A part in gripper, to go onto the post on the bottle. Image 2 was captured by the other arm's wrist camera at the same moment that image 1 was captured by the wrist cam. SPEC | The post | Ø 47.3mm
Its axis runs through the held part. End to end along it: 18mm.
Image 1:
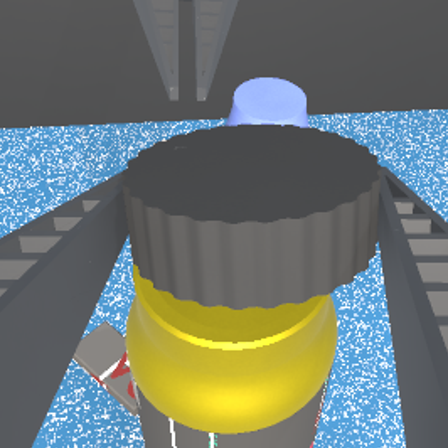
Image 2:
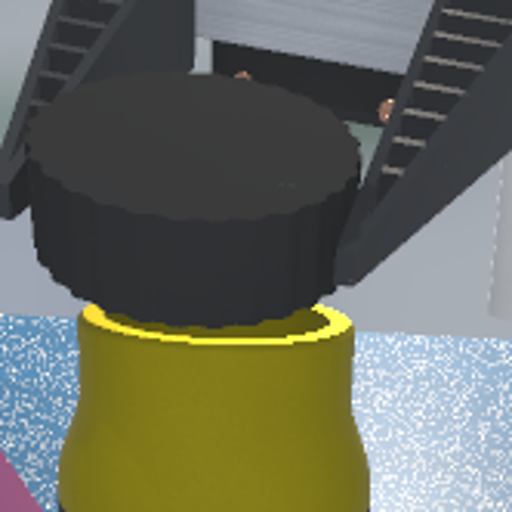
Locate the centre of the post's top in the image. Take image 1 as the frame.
(236, 258)
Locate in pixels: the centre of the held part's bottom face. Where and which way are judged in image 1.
(256, 237)
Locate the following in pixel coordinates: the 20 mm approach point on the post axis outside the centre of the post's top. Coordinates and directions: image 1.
(237, 200)
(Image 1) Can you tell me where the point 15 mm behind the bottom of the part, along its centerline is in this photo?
(254, 176)
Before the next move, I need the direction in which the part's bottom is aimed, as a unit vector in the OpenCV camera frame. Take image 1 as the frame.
[-0.01, 0.91, 0.41]
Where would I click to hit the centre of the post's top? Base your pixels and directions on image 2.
(217, 315)
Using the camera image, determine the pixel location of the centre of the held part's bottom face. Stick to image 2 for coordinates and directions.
(195, 243)
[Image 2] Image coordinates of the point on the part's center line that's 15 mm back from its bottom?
(196, 156)
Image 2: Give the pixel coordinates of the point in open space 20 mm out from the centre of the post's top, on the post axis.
(219, 191)
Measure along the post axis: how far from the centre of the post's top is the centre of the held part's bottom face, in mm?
11.2 mm
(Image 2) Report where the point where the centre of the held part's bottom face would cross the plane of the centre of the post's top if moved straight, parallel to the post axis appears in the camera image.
(195, 310)
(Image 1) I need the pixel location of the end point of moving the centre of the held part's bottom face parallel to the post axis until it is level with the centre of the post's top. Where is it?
(254, 269)
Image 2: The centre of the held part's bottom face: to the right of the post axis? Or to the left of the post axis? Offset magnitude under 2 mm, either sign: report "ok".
Left
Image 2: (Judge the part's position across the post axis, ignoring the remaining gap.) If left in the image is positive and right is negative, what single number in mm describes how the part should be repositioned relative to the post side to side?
-3.8 mm
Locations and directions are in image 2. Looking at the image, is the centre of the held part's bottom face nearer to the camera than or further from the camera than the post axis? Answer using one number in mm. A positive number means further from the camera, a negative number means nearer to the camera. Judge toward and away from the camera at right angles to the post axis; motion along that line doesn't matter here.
3.8
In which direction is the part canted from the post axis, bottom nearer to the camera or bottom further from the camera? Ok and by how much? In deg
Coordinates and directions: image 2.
Further, 20°
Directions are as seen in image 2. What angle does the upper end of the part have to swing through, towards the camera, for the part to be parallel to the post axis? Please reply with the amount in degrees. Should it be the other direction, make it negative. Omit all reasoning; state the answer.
-20
